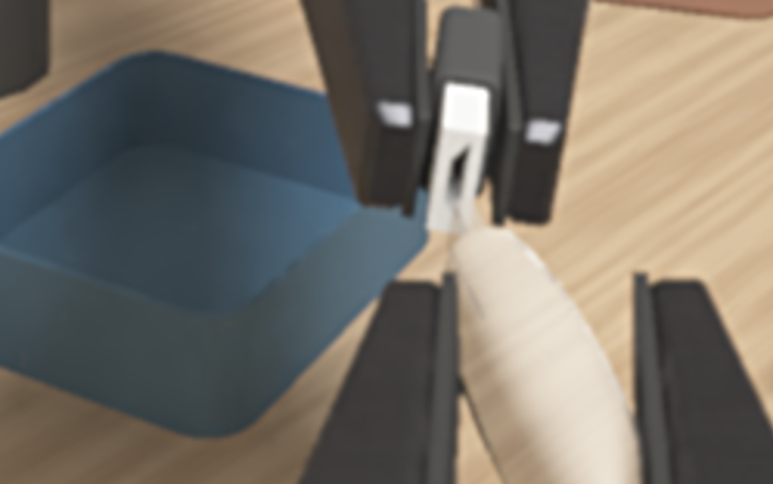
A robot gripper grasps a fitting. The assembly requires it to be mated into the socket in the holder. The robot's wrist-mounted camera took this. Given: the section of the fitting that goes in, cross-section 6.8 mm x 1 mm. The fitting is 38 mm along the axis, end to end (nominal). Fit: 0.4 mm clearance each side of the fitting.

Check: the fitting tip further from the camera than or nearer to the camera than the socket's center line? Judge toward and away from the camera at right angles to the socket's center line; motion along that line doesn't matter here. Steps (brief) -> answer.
Leading end at x=454, y=221, socket at x=455, y=181
Gap along the axis ≈ 13.6 mm
Pushed straight in, it lands at x=459, y=143
Its miss has a component of 37.7 px nearer to the camera
Scale that way ≈ 8.95 px/mm
Offset = 37.7 / 8.95 = 4.2 mm
So: Nearer

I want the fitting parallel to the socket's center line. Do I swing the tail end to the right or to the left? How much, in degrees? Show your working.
Leading end at x=454, y=221
30 mm back along its center line: x=571, y=455
If it were straight, that would be at x=439, y=443
The difference has a component of 133.5 px to the right
At about 12.97 px/mm, that's 133.5 / 12.97 = 10.3 mm
Its tail end leans asin(10.3 / 30) = 20° that way, so its leading end points to the left
So: 20 deg left

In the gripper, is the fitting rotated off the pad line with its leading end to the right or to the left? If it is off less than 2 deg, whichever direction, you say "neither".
Left

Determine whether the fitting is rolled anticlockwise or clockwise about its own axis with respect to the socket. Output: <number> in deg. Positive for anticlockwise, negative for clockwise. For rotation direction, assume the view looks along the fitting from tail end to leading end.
-2

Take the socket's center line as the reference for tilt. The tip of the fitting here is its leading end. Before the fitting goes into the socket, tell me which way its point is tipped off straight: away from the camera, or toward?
Toward
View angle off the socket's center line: 32 deg
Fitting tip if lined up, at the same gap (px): x=450, y=261
